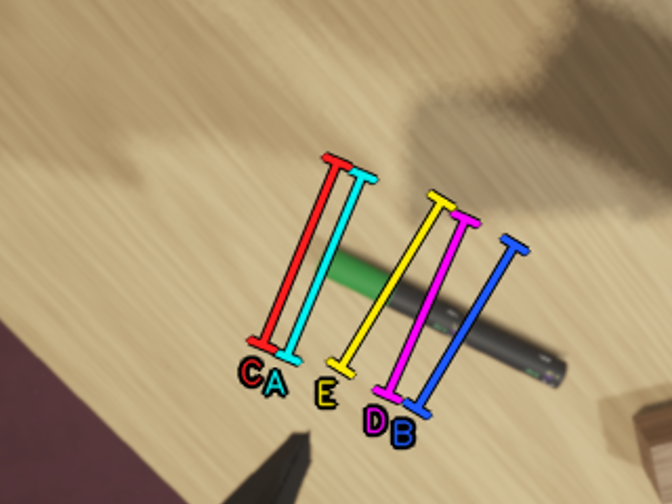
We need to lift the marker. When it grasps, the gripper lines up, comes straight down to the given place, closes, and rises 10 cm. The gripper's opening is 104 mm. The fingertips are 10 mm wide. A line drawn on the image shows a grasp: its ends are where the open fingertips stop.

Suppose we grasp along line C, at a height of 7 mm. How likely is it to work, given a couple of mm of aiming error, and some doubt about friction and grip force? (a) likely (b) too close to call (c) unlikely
c
